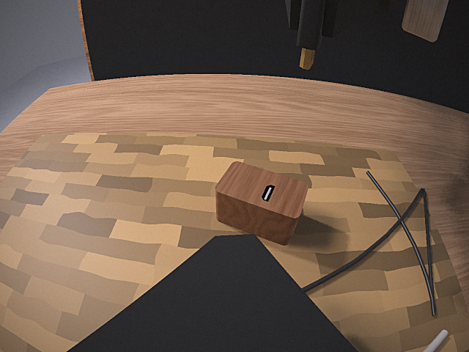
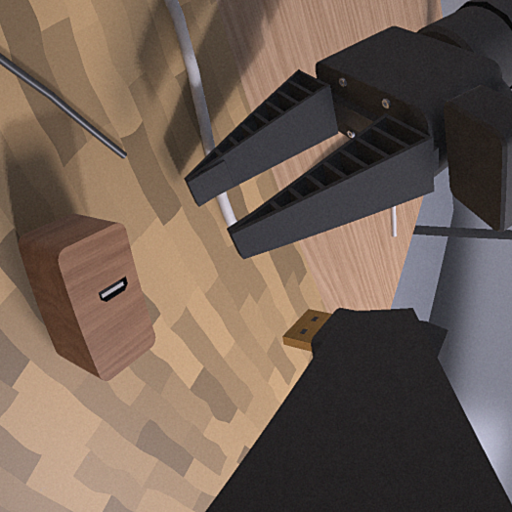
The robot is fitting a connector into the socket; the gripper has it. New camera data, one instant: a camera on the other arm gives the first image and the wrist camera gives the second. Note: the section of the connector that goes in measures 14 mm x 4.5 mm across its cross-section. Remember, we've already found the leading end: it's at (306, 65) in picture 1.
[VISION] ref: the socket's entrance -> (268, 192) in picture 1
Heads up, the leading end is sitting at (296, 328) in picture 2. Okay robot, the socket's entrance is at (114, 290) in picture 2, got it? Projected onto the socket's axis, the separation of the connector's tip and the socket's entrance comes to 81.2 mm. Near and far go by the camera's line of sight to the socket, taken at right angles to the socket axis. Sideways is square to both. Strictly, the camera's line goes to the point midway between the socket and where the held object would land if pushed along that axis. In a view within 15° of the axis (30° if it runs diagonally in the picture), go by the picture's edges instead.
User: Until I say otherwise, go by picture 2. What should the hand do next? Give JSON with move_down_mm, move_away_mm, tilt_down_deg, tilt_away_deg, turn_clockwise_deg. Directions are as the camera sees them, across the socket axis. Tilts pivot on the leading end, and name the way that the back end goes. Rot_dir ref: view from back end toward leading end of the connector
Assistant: {"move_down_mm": 3.5, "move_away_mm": 7.0, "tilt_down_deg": -2, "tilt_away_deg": 1, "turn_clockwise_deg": 0}
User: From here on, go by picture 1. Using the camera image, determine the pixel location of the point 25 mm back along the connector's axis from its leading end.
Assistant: (314, 11)
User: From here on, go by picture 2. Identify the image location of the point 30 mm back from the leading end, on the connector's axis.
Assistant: (404, 350)
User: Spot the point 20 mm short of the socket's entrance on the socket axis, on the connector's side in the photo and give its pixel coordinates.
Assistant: (149, 302)
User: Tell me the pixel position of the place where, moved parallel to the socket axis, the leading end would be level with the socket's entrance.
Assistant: (103, 276)
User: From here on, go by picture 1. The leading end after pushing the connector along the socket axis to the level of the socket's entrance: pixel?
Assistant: (280, 192)
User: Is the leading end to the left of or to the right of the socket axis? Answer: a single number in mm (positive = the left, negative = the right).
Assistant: -7.6
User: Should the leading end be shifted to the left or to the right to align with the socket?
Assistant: left
